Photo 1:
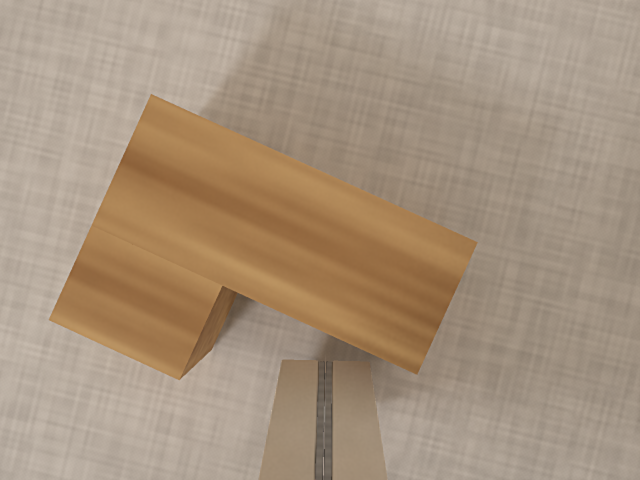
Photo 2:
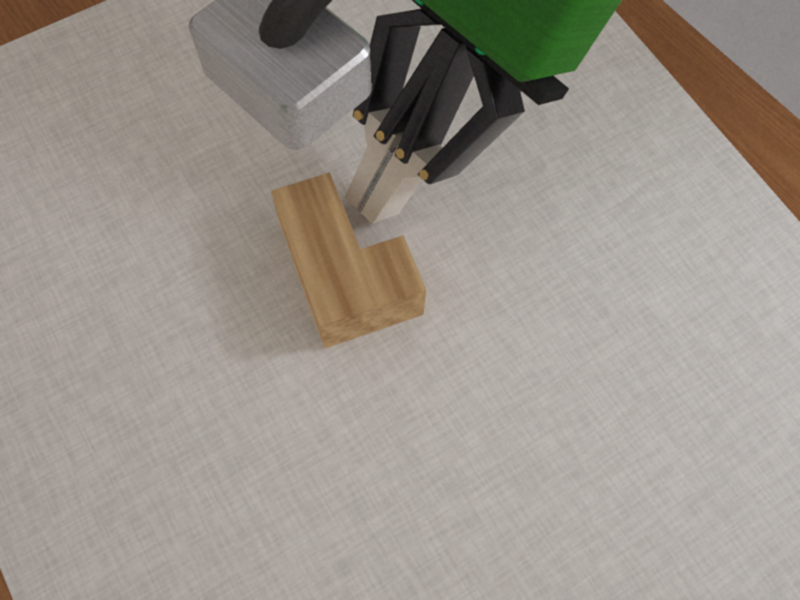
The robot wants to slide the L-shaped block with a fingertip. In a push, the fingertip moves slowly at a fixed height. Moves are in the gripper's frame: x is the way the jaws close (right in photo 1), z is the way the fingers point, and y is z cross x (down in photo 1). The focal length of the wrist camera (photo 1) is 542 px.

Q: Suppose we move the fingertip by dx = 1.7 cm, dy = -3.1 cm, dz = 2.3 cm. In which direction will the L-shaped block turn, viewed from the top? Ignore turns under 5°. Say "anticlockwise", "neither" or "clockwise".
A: anticlockwise

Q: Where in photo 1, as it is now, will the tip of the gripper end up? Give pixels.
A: (398, 231)

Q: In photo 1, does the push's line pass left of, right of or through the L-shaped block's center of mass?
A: Right of it

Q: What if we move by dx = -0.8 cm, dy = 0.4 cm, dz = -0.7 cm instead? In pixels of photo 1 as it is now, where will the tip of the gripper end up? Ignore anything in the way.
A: (290, 426)

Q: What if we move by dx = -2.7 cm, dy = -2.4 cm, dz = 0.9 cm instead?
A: (205, 286)
